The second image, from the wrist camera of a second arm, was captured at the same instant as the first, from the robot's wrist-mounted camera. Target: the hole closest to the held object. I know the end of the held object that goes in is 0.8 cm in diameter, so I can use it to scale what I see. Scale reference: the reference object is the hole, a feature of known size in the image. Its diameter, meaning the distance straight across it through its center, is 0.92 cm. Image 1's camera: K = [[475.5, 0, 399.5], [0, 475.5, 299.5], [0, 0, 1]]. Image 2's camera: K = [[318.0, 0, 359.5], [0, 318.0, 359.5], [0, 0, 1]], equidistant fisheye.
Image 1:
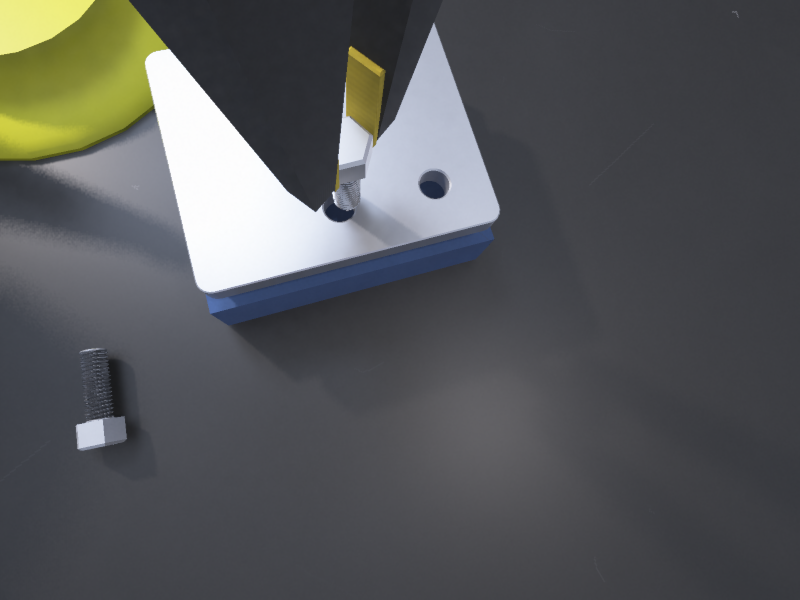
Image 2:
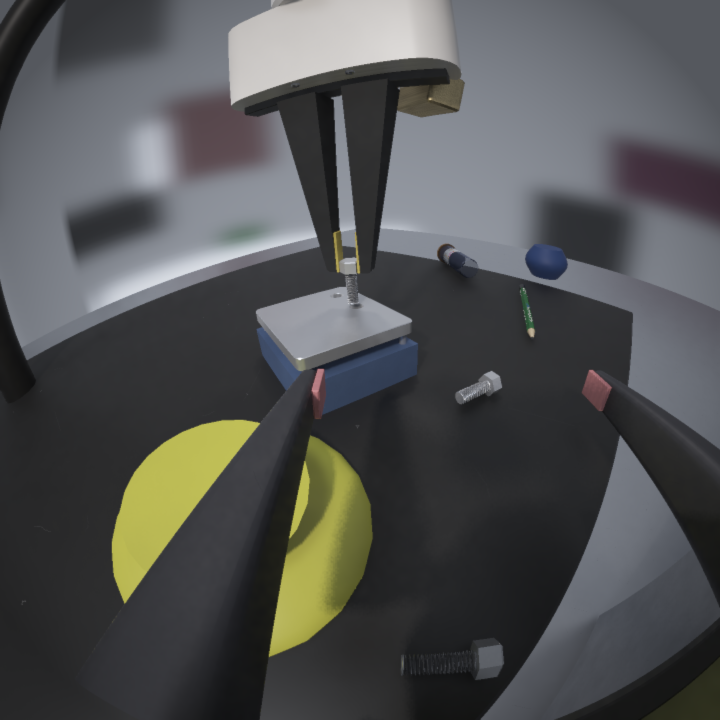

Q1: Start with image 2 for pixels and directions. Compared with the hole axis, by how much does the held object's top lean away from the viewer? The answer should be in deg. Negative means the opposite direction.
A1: -2

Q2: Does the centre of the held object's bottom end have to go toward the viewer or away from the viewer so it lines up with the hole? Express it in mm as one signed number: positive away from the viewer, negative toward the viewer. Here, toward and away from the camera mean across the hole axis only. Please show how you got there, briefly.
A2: Image 2: tip at [353, 302], hole at [356, 306]
Image 1: tip at [347, 198], hole at [339, 206]
Let g be the gap along the axis, d the offset away from image 2's camera, and s the offset to the right in image 2
s ≈ -2.1 mm
In image 2 it looks 2.8 mm out along the axis: 0.93 g + 0.36 d = 2.8
In image 1 it looks 2.2 mm across the axis (right is positive): 0.97 d - 0.26 s = 2.2
Solving: g = 2.4 mm, d = 1.7 mm
Final answer: -1.7

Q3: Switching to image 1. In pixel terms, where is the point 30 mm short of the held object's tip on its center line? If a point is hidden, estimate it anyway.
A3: [342, 142]

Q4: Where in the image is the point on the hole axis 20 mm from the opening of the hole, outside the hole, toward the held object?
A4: [338, 174]

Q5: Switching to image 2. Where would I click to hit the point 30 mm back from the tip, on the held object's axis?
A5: [349, 260]

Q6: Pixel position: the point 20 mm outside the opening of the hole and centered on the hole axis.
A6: [354, 278]

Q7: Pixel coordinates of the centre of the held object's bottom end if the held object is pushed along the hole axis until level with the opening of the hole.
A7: [353, 305]

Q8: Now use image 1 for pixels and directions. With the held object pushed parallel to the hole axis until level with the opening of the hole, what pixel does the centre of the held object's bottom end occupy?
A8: [347, 201]

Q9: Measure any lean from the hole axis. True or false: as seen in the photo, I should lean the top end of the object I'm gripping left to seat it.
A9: False

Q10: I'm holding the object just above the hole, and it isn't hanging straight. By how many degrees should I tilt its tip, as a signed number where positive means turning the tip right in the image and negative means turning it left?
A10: -2°
